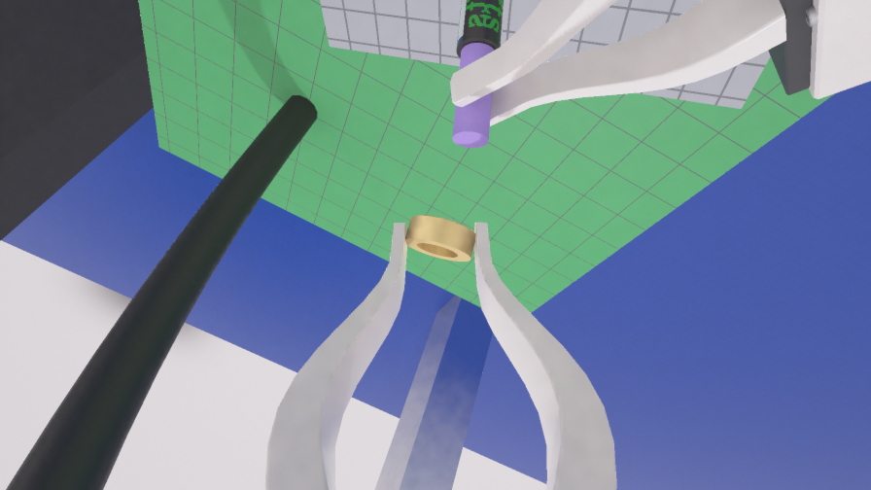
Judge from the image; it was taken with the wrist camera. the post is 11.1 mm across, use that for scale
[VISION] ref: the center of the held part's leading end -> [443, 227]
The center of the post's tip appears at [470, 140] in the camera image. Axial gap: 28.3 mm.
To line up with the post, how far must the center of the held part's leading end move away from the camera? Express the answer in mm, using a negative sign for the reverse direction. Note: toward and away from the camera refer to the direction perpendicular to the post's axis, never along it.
-0.6
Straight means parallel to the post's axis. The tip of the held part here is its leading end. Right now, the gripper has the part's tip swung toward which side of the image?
Right
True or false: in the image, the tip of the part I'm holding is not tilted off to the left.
True
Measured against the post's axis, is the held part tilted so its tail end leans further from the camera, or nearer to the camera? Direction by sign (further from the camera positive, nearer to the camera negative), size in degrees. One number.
0
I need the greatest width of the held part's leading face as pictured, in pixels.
68
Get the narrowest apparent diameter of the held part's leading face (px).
18
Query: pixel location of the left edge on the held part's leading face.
[410, 219]
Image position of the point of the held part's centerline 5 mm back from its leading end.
[439, 243]
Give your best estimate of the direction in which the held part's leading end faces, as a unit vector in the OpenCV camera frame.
[0.26, -0.94, 0.22]
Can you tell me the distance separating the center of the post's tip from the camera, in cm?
14.9 cm
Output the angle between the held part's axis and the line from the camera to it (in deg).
75
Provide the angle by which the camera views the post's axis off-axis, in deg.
64
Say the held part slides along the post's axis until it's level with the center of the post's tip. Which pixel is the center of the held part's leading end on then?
[452, 139]
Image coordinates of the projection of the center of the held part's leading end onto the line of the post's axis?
[462, 228]
